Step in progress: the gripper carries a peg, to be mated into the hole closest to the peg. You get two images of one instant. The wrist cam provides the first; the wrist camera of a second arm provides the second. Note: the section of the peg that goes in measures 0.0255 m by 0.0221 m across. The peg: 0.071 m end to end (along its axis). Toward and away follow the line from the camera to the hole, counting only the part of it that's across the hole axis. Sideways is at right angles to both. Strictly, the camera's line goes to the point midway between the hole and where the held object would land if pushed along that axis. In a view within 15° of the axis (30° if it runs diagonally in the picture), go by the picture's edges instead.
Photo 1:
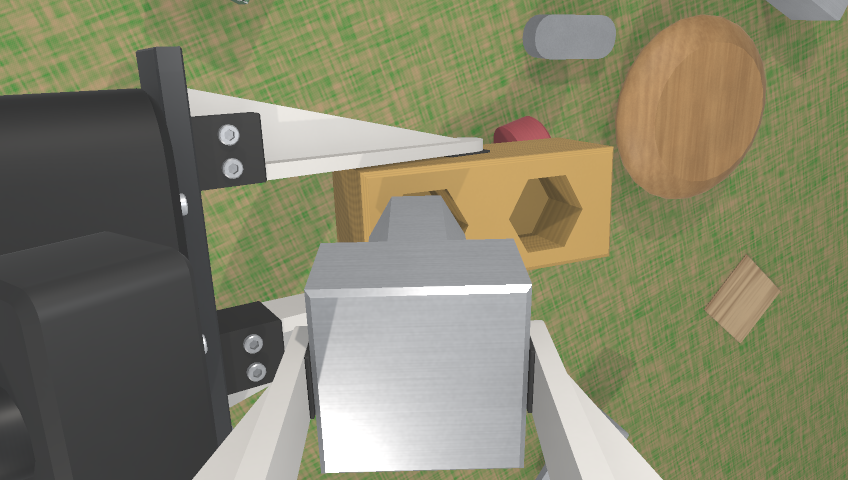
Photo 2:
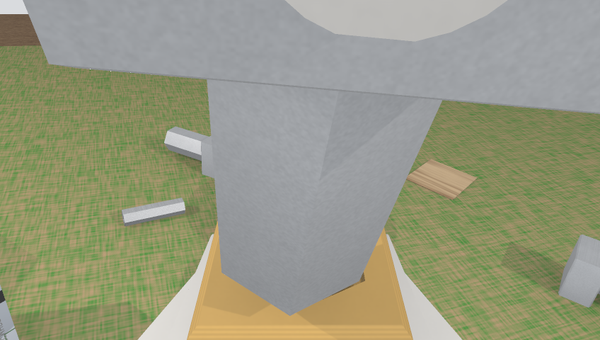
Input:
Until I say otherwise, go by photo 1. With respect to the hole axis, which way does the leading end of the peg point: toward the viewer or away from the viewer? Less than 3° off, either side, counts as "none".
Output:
away

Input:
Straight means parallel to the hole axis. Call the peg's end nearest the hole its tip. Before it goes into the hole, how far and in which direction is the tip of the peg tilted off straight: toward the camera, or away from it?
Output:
14° away from the camera

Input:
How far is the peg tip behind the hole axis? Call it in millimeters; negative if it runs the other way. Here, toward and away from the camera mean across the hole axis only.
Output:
-6.1
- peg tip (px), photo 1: (417, 235)
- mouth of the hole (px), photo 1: (427, 230)
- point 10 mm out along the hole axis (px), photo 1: (441, 239)
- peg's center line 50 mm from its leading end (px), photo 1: (419, 326)
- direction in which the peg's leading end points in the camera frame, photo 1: [-0.02, -0.36, 0.93]
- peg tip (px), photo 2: (292, 241)
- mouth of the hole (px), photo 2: (301, 256)
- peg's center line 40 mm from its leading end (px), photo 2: (326, 44)
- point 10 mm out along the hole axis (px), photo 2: (301, 213)
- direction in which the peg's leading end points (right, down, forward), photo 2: [-0.10, 0.62, 0.78]
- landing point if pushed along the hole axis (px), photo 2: (292, 280)
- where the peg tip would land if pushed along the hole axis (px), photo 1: (405, 228)
